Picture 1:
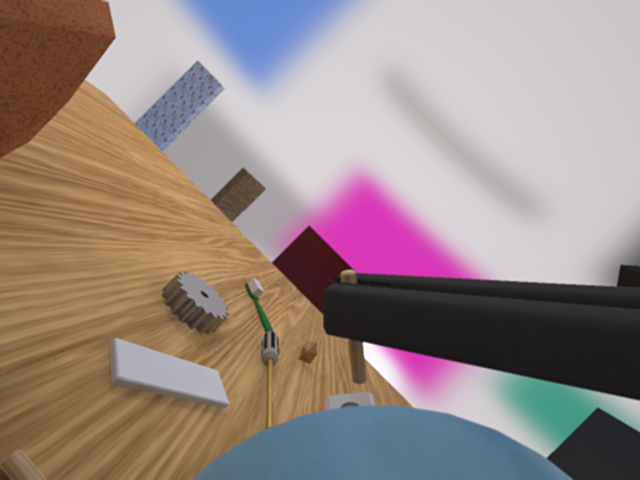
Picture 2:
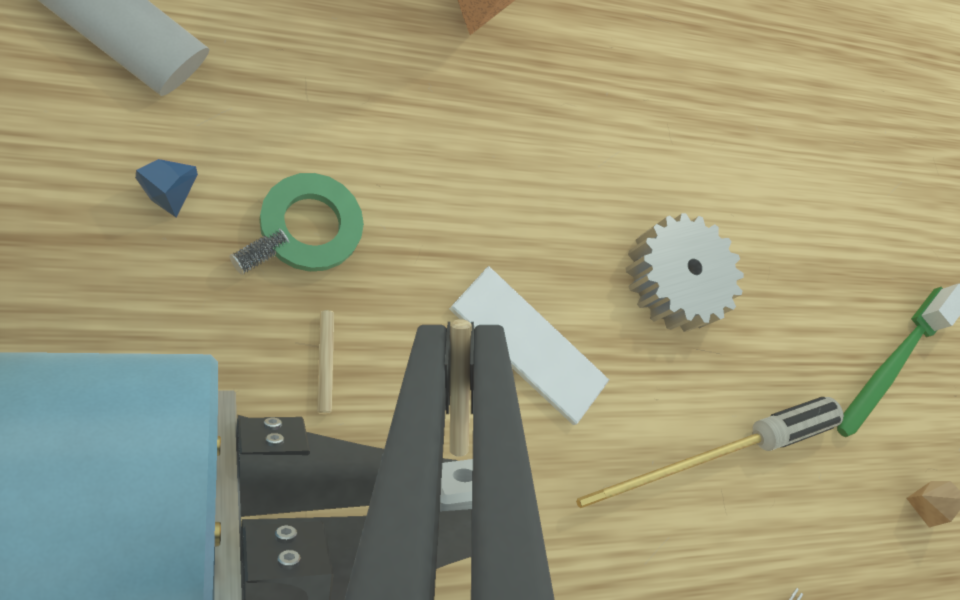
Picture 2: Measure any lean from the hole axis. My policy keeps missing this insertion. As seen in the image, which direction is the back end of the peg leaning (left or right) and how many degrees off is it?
Left, 2 degrees

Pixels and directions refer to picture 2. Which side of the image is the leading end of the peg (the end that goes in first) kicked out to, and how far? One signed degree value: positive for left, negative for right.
-2°

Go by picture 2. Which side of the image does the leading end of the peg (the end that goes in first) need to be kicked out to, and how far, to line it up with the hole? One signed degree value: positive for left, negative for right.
2°

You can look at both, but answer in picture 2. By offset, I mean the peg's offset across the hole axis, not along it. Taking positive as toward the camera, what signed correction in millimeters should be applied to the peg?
-5 mm

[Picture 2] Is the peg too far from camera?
No

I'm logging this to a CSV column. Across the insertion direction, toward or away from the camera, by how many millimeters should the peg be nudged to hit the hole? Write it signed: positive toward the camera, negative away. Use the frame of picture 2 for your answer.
-5

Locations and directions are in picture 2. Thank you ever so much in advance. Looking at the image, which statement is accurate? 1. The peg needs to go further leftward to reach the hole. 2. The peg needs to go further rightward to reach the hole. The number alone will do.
2
